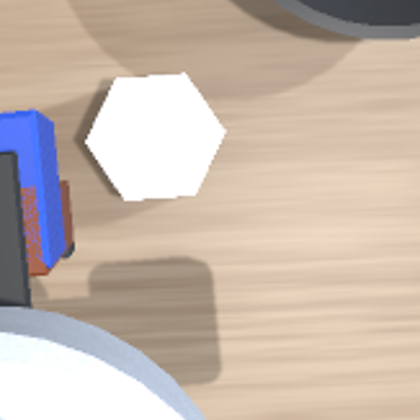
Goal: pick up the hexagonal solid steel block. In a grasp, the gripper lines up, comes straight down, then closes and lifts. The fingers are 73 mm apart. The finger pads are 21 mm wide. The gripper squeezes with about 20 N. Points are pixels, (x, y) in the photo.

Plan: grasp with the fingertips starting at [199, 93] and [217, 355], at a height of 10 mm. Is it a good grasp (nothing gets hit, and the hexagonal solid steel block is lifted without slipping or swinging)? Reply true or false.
false
